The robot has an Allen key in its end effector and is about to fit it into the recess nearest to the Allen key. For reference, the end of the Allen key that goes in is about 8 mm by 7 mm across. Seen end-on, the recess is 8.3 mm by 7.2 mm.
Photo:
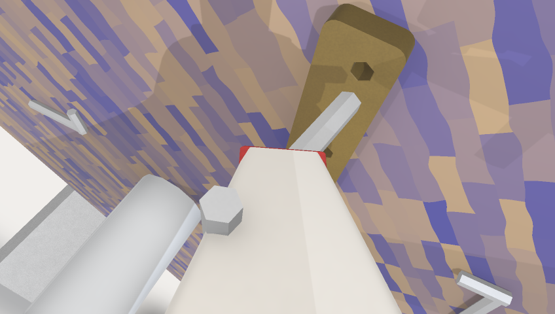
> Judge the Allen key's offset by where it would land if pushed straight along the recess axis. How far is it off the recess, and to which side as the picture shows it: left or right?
2 mm to the right
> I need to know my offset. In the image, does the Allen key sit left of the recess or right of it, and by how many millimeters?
Right of it, 2 mm
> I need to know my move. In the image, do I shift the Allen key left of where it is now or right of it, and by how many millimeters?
Left of it, 2 mm
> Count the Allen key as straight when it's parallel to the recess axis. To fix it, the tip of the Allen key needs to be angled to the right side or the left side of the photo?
It needs to be angled to the left side.
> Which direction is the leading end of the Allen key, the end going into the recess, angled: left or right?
right
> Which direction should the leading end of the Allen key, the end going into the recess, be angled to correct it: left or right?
left
